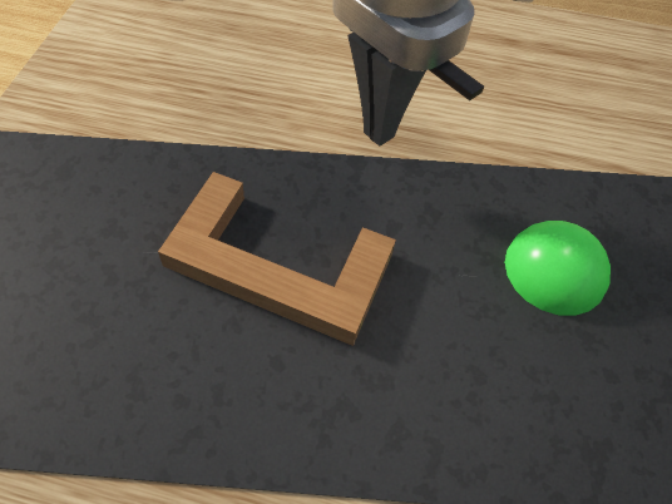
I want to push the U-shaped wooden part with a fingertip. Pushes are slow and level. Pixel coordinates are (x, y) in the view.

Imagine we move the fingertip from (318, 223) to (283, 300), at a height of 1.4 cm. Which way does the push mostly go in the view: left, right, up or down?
down

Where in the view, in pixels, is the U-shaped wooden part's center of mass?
(272, 264)

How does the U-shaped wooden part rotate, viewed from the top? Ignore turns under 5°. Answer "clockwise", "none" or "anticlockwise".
clockwise
